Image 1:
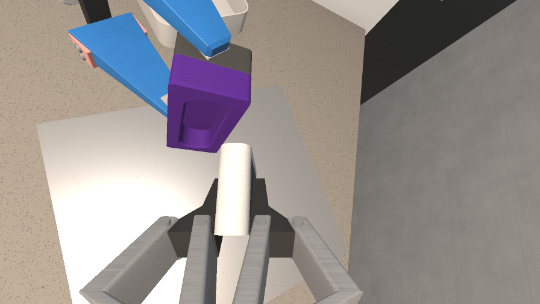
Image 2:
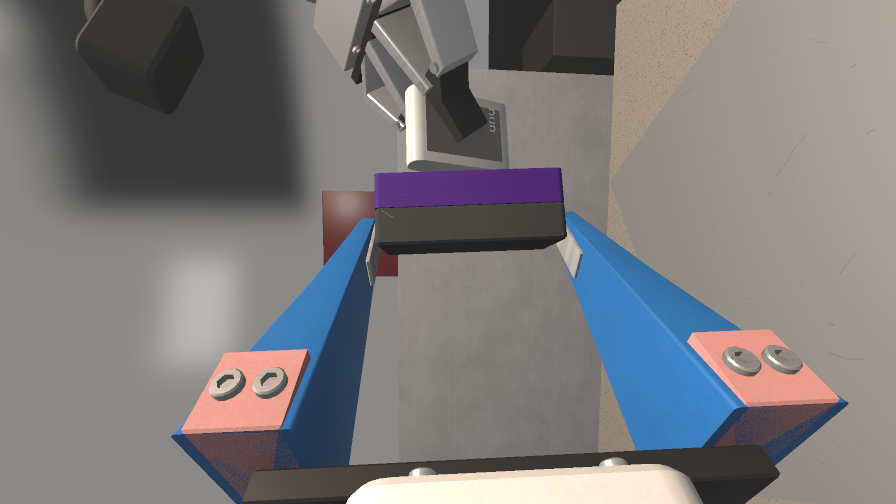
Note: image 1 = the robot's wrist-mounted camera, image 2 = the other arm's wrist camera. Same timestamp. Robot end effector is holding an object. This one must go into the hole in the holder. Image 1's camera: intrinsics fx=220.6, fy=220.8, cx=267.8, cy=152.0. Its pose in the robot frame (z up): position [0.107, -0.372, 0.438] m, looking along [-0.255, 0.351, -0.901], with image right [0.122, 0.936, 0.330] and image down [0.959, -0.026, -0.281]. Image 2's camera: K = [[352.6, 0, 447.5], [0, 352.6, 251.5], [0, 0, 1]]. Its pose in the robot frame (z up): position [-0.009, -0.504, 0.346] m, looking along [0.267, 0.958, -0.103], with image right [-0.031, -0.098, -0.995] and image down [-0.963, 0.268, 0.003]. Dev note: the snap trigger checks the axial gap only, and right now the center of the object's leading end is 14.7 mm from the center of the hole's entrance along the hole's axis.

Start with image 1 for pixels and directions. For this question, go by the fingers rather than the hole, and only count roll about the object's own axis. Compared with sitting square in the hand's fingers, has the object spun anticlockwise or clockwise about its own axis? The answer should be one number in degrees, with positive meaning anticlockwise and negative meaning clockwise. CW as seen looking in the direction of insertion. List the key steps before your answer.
Across its leading end, its midline runs from (229, 160) to (254, 160)
Square in the fingers, that would run from (229, 160) to (254, 160)
So it's rolled about 0°
=> 0
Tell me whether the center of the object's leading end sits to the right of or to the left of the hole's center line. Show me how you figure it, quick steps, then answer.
Leading end at (241, 160), hole at (199, 129)
Gap along the axis ≈ 14.7 mm
Pushed straight in, it lands at (242, 136)
Its miss has a component of 43.2 px to the right
Scale that way ≈ 1.82 px/mm
Offset = 43.2 / 1.82 = 23.7 mm
=> right
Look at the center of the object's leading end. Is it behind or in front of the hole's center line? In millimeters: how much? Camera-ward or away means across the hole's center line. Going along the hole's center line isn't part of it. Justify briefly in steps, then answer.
Image 1: leading end at (241, 160), hole at (199, 129)
Image 2: leading end at (460, 171), hole at (465, 183)
Let g be the gap along the axis, d the offset away from image 1's camera, and s the offset to the right in image 1
s ≈ 23.7 mm
In image 1 it looks 14.2 mm out along the axis: 0.92 g + 0.4 d - 0.04 s = 14.2
In image 2 it looks -2.3 mm across the axis (right is positive): 0.96 d - 0.28 s = -2.3
Solving: g = 14.5 mm, d = 4.5 mm
=> 4.5 mm behind
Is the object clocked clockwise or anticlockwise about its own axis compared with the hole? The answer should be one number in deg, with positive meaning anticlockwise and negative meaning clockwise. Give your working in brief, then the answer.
Across its leading end, its midline runs from (229, 160) to (254, 160)
Matched to the hole, that would run from (229, 159) to (253, 162)
So it's rolled about 24° anticlockwise
=> 24
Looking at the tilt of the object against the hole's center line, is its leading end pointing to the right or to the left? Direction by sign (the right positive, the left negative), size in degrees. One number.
0
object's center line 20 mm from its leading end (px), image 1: (240, 196)
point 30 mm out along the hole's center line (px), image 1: (193, 184)
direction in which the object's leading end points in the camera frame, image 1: [0.00, -0.95, 0.32]
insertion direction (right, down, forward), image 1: [0.00, -0.95, 0.32]
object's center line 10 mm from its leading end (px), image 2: (459, 152)
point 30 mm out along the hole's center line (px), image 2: (462, 119)
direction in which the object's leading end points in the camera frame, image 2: [0.04, 0.99, -0.13]
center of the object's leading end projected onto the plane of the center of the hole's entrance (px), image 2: (462, 199)
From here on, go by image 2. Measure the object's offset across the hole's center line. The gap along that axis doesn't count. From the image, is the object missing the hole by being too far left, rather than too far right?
Yes
